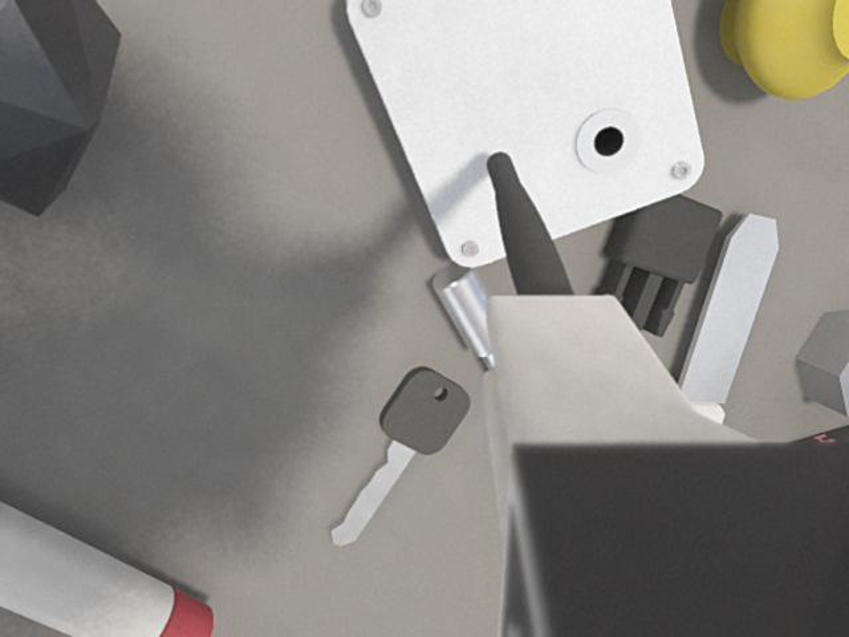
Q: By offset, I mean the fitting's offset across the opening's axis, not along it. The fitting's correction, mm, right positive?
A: 24.1 mm
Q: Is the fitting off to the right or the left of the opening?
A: It's off to the left.
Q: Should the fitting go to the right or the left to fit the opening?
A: It should go to the right.
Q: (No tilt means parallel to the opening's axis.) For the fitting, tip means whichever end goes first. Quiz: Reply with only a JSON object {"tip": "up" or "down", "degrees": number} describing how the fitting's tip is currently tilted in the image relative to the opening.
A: {"tip": "up", "degrees": 7.1}
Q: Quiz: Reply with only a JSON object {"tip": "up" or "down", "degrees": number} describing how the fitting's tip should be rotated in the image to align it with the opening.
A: {"tip": "down", "degrees": 7.1}
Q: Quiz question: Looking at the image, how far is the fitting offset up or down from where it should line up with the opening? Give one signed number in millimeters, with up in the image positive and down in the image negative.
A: -3.4 mm
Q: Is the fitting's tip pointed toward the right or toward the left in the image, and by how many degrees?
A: Toward the left, 2.8°
